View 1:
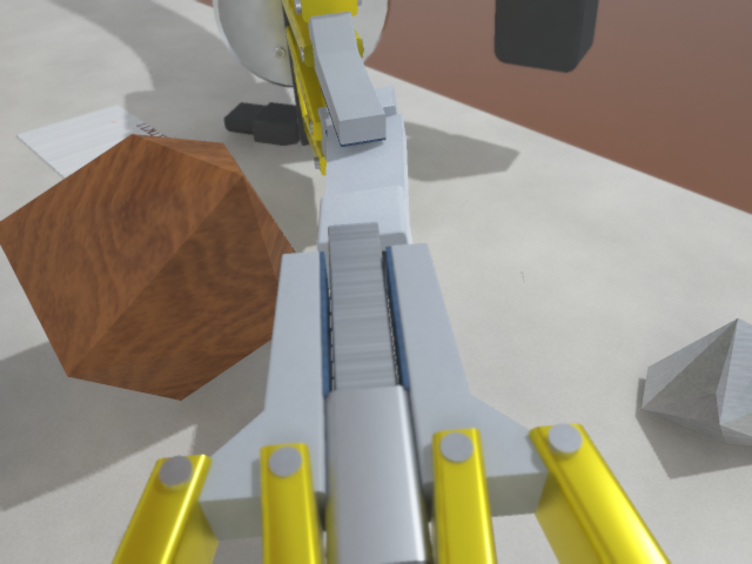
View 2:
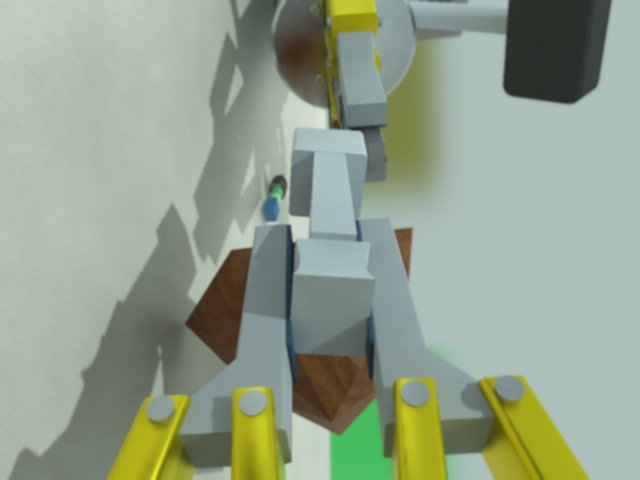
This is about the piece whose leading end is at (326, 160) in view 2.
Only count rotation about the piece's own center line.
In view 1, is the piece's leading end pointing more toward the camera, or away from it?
Toward
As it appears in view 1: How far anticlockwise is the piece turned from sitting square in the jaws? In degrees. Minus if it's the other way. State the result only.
8
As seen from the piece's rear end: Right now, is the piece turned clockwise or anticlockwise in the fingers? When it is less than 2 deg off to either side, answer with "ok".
Clockwise
